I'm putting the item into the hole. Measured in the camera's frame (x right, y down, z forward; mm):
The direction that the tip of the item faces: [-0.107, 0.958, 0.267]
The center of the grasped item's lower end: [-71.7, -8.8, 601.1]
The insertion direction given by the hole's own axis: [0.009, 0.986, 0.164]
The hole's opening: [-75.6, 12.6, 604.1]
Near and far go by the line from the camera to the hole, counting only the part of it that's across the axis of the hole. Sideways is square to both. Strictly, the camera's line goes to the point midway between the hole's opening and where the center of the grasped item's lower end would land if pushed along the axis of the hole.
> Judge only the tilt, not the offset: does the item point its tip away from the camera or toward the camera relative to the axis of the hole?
away

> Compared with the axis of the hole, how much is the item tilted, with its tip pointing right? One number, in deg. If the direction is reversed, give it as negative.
-6

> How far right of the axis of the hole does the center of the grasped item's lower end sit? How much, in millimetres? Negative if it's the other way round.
4.1
